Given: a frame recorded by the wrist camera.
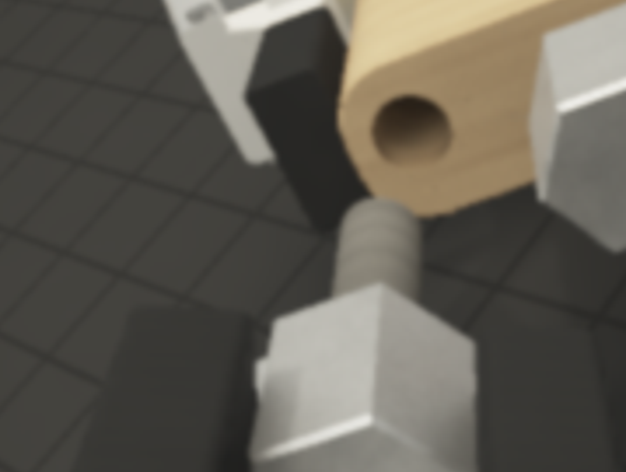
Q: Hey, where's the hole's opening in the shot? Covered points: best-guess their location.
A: [411, 133]
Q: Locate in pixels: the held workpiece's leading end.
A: [382, 234]
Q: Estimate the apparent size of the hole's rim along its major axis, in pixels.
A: 82
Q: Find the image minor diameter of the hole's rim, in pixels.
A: 75
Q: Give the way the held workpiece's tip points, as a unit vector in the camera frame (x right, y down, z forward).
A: [-0.08, -0.59, 0.80]
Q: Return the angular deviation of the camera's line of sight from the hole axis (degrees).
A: 24
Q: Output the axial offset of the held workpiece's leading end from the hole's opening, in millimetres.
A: 23.8
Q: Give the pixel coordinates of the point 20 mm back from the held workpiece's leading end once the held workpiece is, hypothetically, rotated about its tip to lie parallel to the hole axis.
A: [374, 323]
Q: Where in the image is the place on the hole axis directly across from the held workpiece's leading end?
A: [407, 216]
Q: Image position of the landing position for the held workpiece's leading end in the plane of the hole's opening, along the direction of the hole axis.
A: [388, 149]
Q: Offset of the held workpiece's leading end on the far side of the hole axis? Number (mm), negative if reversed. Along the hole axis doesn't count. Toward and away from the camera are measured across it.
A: 2.7
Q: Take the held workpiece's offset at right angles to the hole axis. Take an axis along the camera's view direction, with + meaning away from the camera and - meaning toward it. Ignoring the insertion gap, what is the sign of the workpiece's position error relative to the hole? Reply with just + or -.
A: +
